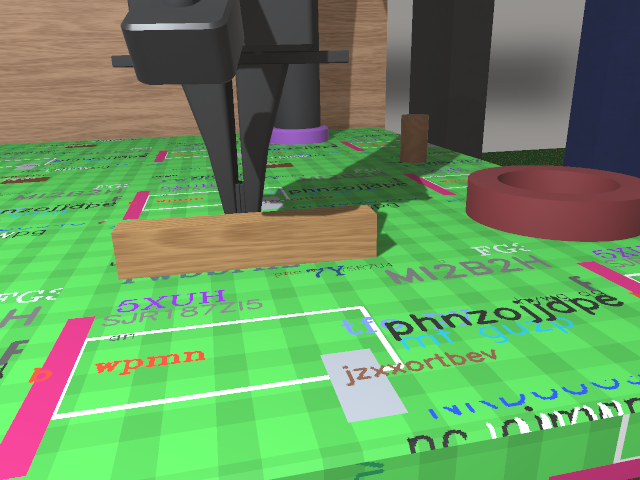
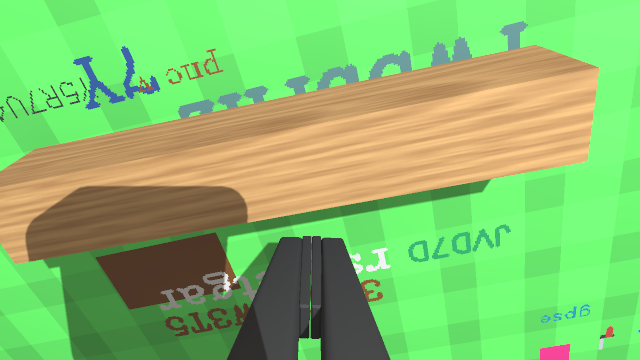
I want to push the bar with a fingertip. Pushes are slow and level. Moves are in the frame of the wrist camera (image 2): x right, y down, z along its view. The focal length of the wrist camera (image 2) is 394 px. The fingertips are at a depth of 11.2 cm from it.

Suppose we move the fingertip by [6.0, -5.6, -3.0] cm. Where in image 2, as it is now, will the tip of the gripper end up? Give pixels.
[593, 7]

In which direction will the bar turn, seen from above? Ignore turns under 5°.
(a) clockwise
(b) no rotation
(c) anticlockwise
c
